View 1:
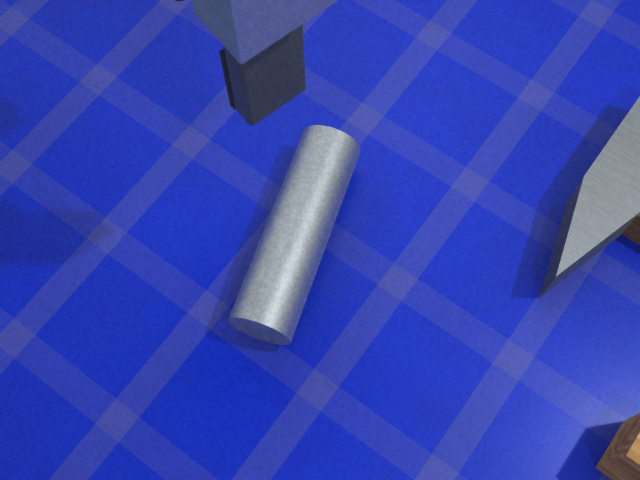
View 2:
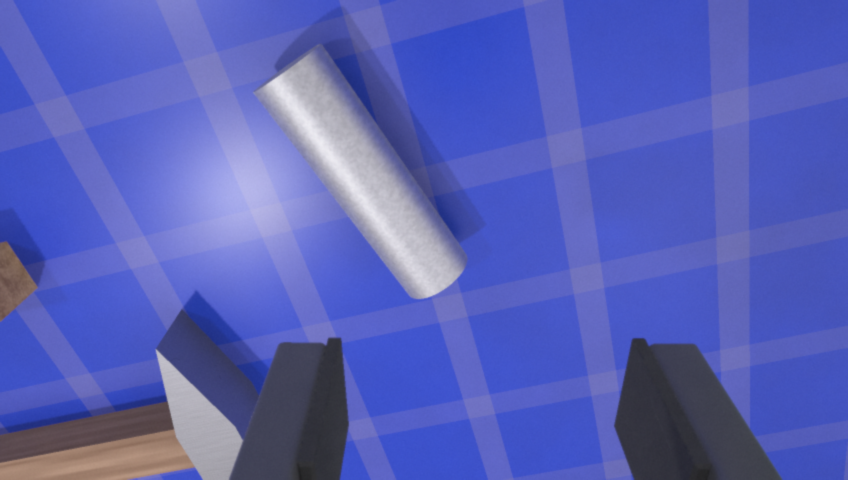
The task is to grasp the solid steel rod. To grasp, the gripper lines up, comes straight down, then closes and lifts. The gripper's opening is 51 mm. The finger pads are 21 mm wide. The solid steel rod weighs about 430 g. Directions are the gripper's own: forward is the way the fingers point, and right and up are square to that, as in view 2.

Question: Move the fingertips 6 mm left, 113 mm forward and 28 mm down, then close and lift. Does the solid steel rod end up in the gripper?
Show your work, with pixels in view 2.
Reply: Open fingertips: (372, 232) and (507, 233)
Their height above the table: 12 mm
Way in: a finger hits the solid steel rod at (367, 225).
Answer: No.
